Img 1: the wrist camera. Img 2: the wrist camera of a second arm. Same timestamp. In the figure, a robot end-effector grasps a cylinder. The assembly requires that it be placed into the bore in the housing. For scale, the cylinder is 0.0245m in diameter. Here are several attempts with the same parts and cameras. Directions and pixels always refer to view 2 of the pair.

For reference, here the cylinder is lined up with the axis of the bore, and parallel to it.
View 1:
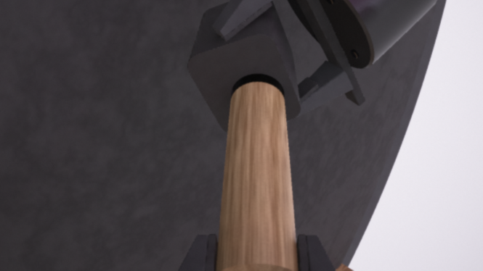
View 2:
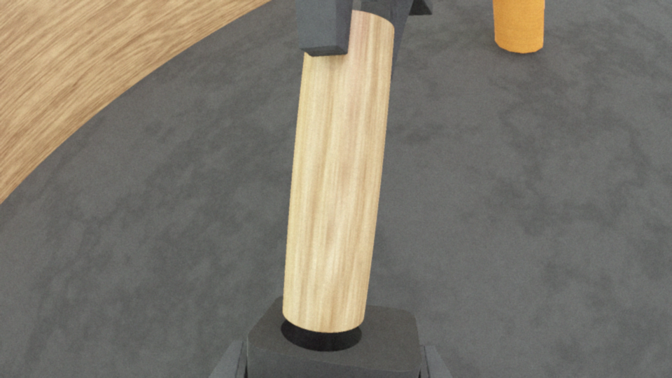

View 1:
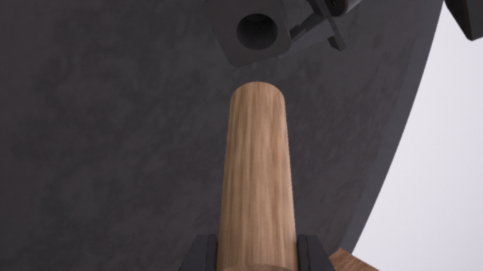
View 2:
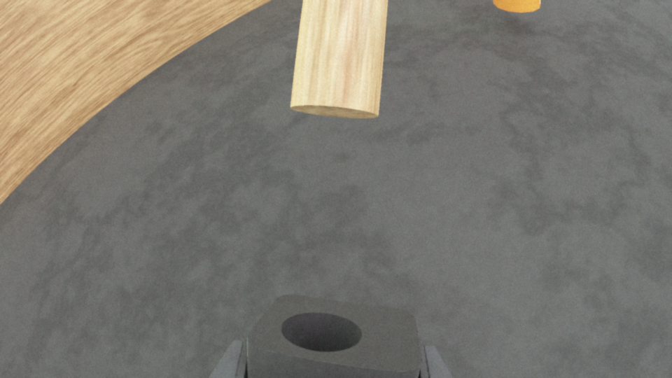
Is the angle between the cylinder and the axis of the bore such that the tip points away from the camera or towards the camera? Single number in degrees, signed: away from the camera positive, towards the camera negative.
0.0

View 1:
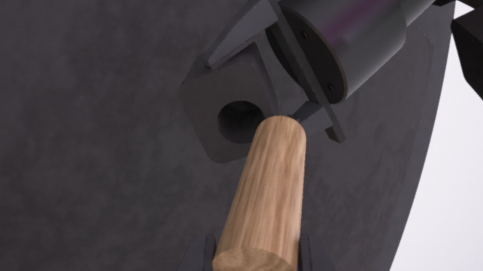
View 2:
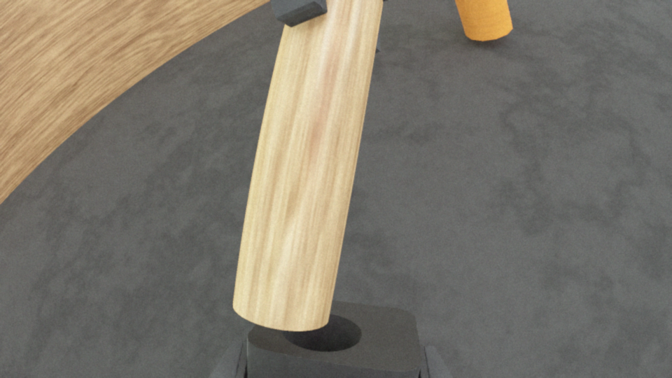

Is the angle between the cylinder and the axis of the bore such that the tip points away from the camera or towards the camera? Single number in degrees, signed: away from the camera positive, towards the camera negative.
-6.8

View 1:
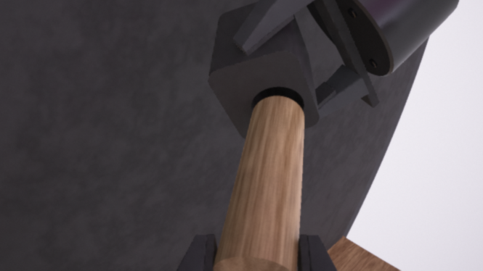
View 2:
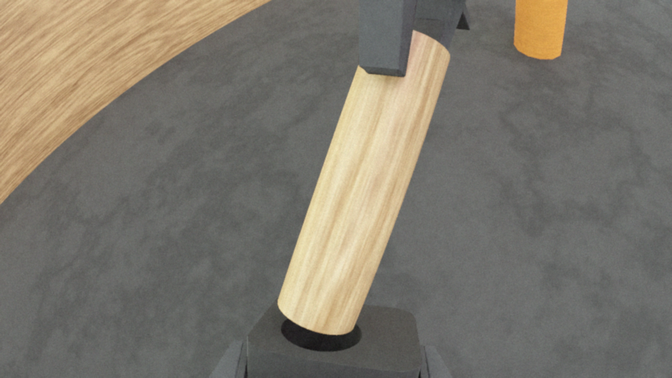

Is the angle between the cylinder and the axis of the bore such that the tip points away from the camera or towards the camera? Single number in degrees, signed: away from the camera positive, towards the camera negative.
-0.7

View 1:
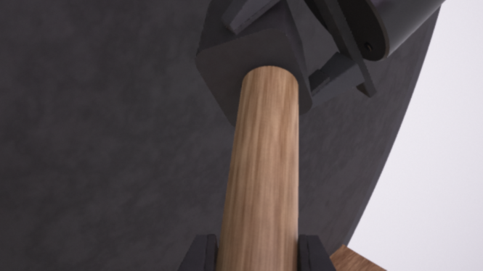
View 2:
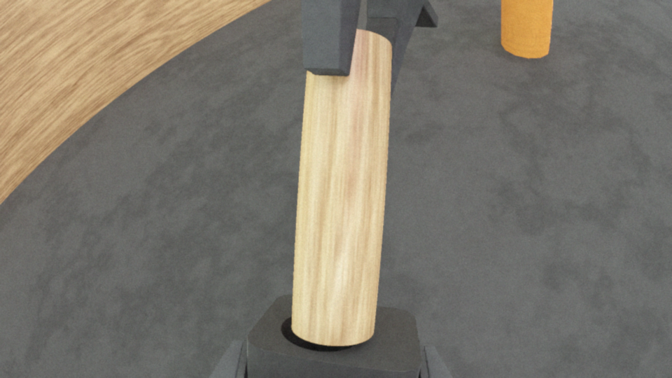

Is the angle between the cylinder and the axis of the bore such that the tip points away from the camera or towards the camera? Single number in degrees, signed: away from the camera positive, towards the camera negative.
-5.6
